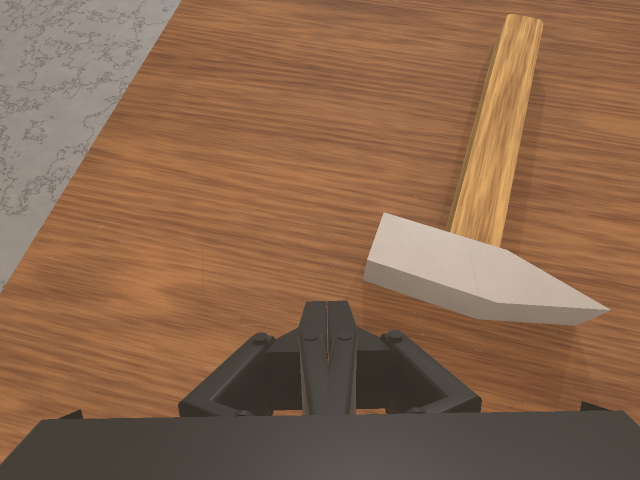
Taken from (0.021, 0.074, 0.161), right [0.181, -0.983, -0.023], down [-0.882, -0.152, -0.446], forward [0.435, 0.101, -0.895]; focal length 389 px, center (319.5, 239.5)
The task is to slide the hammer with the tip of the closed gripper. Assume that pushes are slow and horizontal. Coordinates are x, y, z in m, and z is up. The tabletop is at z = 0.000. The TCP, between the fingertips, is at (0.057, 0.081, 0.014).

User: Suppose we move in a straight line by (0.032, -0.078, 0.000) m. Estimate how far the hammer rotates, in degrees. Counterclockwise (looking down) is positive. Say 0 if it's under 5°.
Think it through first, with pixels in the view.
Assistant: The push goes from (327, 325) to (536, 280).
In the view, it goes mostly right.
The center of mass is at (461, 255). Projected to the push's height, it's at (463, 251).
The push's line passes below the center of mass.
Pushing right, below the center of mass, turns it counterclockwise.
Answer: 20
